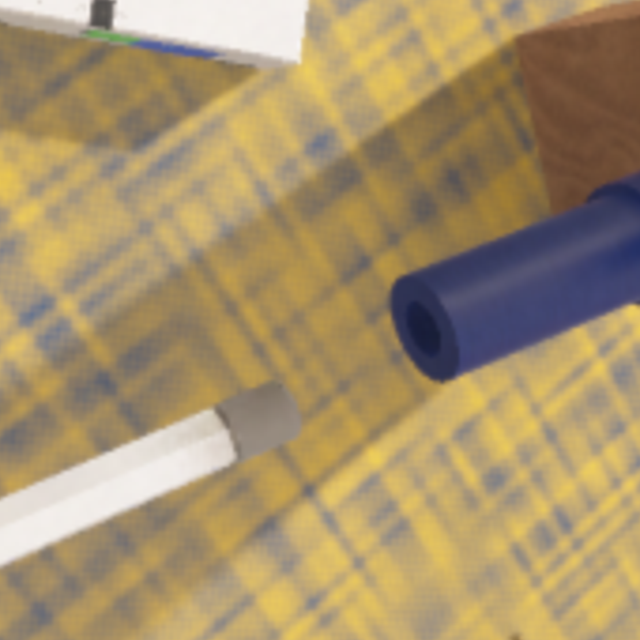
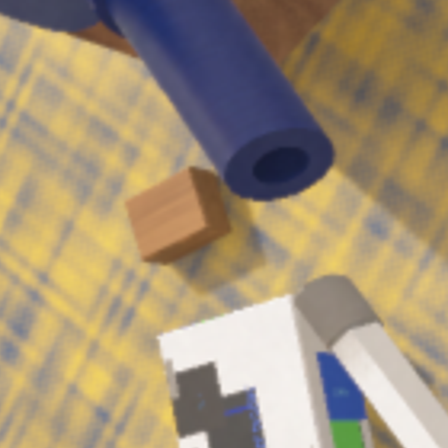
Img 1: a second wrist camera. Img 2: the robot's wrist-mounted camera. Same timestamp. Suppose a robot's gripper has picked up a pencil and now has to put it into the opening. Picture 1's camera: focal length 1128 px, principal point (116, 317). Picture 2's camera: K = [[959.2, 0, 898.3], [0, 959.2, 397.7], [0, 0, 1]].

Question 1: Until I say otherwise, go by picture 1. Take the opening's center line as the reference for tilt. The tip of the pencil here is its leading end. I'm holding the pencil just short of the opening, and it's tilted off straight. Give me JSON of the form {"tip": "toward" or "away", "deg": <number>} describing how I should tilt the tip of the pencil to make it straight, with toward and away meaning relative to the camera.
{"tip": "away", "deg": 2}

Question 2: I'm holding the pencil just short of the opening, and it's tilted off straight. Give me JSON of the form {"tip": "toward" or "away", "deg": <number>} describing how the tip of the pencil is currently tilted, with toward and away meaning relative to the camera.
{"tip": "toward", "deg": 2}

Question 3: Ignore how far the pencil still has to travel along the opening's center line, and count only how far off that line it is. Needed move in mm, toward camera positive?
-10.5 mm

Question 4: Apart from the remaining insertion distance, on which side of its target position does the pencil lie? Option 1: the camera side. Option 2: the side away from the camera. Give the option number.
1

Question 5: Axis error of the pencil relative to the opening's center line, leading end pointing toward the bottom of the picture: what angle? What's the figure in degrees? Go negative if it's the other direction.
-1

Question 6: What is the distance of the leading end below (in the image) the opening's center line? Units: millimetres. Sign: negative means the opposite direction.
3.3

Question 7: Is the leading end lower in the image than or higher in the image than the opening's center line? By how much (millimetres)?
lower, 3.3 mm
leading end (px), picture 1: (288, 406)
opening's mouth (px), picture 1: (422, 329)
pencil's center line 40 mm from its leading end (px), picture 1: (54, 509)
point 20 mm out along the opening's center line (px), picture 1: (322, 370)
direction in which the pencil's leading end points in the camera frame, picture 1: [0.91, -0.37, 0.21]
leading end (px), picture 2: (320, 289)
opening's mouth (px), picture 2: (281, 165)
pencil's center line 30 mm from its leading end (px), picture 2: (418, 419)
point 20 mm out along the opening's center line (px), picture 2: (336, 244)
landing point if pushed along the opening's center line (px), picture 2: (228, 153)
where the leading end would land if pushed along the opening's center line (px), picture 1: (459, 335)

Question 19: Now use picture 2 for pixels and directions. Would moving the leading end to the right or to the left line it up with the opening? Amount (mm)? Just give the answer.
right, 6.4 mm
